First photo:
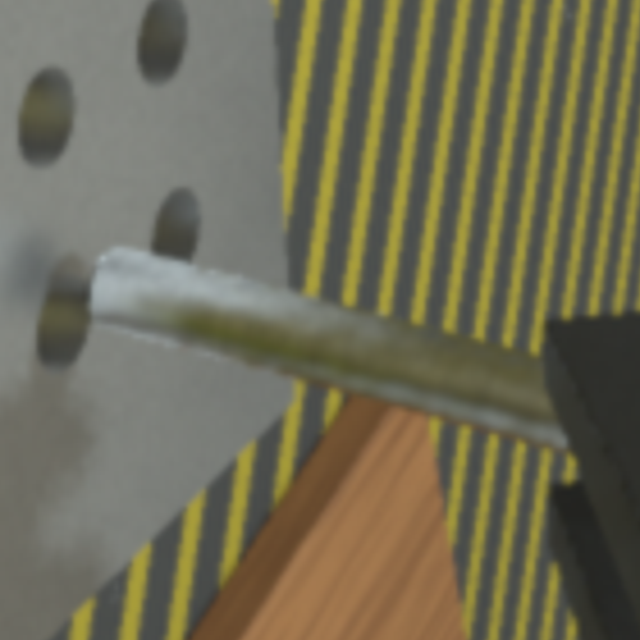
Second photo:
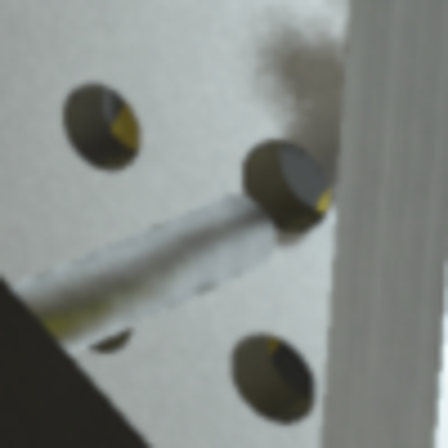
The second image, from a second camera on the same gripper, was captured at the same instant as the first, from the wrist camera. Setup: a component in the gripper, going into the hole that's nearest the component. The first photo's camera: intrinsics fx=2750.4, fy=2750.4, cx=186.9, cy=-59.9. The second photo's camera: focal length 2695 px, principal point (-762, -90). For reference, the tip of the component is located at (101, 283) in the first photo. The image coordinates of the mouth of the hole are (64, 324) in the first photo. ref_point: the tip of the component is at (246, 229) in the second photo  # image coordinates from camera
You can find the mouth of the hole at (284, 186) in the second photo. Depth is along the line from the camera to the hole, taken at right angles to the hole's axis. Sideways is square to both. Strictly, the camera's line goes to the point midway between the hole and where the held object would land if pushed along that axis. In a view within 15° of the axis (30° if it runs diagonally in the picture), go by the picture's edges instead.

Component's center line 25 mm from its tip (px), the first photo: (468, 381)
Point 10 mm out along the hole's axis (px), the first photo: (202, 353)
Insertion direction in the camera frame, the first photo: [-0.87, -0.11, 0.49]
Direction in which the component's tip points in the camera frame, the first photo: [-0.87, -0.17, 0.47]
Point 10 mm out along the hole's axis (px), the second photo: (193, 233)
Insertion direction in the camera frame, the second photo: [0.79, -0.24, 0.56]
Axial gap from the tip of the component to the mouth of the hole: 2.3 mm
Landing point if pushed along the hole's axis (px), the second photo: (266, 219)
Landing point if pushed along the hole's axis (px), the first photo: (70, 277)
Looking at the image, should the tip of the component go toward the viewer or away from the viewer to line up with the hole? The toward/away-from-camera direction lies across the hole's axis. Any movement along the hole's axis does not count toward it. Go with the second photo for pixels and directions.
Toward
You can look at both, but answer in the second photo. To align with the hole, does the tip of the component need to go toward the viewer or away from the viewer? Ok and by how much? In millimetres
Toward, 2.6 mm
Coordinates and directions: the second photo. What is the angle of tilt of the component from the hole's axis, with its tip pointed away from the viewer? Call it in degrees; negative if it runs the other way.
2
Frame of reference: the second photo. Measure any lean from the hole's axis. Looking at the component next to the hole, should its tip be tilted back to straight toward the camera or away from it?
Its tip should be tilted back toward the camera.
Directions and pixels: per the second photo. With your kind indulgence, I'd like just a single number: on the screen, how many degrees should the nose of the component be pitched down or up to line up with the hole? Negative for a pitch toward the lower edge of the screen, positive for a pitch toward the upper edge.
+2°
